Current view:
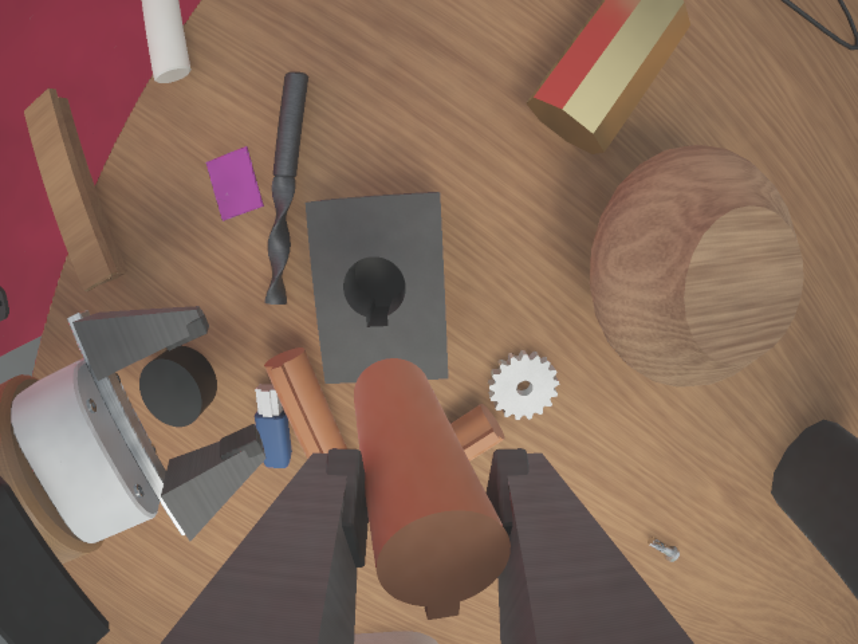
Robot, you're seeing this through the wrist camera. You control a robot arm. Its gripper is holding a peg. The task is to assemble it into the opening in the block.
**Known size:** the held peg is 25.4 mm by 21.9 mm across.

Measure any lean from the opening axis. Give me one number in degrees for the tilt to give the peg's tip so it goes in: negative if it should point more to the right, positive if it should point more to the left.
-10.0°

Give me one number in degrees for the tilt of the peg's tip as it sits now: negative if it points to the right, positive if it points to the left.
+10.0°

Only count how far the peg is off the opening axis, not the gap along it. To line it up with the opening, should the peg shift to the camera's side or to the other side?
the camera's side

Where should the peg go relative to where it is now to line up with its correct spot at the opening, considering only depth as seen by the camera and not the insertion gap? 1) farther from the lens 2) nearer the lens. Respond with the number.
2

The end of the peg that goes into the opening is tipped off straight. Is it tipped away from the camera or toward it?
away

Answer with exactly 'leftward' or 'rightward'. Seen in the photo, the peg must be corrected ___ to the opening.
leftward

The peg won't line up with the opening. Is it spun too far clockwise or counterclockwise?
It's spun 3.0° too far clockwise.

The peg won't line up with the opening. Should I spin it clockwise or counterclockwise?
Spin it 3.0° counterclockwise.

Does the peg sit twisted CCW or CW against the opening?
It sits twisted 3.0° CW.
